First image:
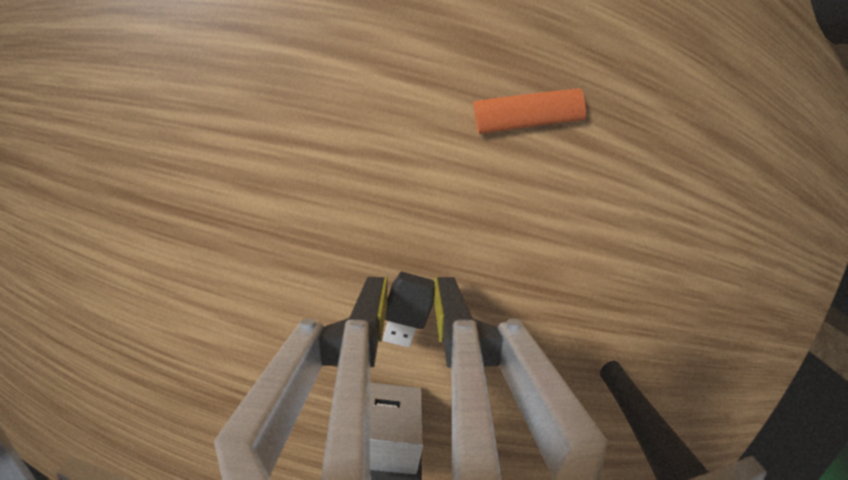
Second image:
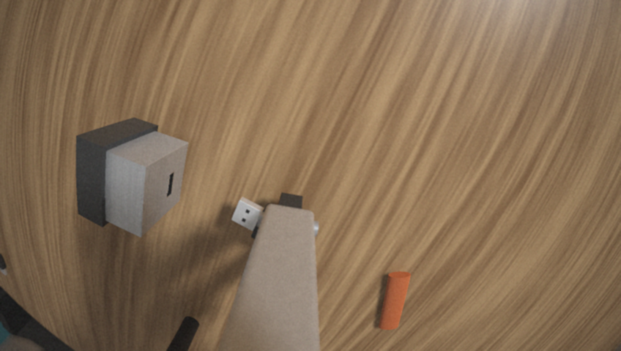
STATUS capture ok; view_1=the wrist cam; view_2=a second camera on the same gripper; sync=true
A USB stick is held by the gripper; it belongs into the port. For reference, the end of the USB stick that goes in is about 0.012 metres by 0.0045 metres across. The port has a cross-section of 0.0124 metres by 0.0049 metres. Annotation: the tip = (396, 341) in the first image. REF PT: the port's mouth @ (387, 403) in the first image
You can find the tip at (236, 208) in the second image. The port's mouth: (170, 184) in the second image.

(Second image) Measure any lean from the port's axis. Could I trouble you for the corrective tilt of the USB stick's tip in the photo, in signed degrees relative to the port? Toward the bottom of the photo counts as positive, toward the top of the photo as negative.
+9.0°
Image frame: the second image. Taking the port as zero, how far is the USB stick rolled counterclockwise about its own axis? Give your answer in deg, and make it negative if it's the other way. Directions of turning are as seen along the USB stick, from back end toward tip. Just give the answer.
0.0
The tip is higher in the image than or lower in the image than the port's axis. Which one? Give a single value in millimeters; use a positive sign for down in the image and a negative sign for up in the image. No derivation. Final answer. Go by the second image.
-0.4
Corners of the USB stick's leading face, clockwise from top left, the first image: (383, 335), (409, 341), (409, 347), (382, 341)
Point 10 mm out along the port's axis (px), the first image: (389, 387)
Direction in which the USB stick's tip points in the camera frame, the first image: [-0.29, 0.90, 0.33]
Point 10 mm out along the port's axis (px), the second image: (187, 191)
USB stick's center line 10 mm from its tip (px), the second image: (255, 218)
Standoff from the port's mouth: 35.7 mm
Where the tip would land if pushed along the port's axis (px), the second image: (171, 184)
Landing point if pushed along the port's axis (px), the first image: (387, 402)
